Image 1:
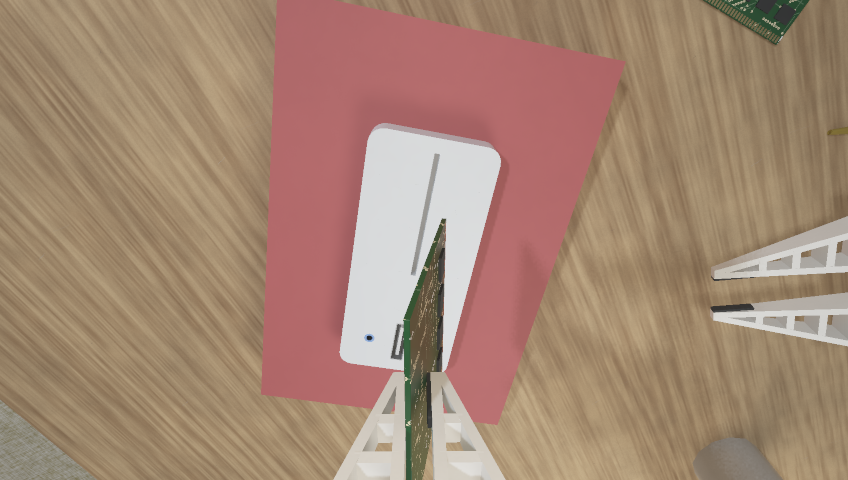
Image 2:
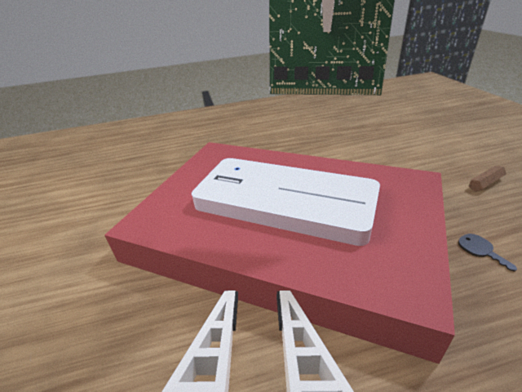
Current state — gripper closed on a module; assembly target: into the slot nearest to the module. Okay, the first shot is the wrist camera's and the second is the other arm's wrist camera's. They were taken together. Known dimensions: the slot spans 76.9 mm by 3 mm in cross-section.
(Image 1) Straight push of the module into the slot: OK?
No. Swing the module's rear end 11 degrees to the right, pivoting on its leading end. Twist it 10 degrees clockwise, as seen from its rear end. Shift the module 6 mm to the left and 1 mm toward the viewer. Then slide it straight in.

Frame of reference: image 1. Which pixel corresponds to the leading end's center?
(442, 307)

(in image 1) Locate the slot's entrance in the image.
(424, 218)

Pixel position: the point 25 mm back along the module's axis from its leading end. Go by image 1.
(431, 347)

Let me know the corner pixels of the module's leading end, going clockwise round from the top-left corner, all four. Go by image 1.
(441, 222), (446, 222), (442, 379), (438, 378)

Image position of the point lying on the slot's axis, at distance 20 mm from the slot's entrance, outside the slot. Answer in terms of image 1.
(424, 232)

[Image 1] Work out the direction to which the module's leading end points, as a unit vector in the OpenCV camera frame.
[0.18, -0.41, 0.90]

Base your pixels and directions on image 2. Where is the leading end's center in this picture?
(323, 94)

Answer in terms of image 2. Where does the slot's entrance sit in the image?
(319, 195)

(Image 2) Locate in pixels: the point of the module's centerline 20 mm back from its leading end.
(325, 63)

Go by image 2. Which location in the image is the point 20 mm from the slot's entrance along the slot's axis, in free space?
(320, 176)

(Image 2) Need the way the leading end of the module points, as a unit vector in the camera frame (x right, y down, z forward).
[0.02, 0.90, 0.43]

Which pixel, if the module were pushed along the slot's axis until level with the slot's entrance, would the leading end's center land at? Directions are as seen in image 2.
(318, 199)

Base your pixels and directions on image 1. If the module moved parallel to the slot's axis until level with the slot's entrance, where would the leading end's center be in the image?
(434, 220)

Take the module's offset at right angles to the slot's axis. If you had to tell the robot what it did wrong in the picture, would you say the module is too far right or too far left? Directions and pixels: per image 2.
I'd say it's too far left.
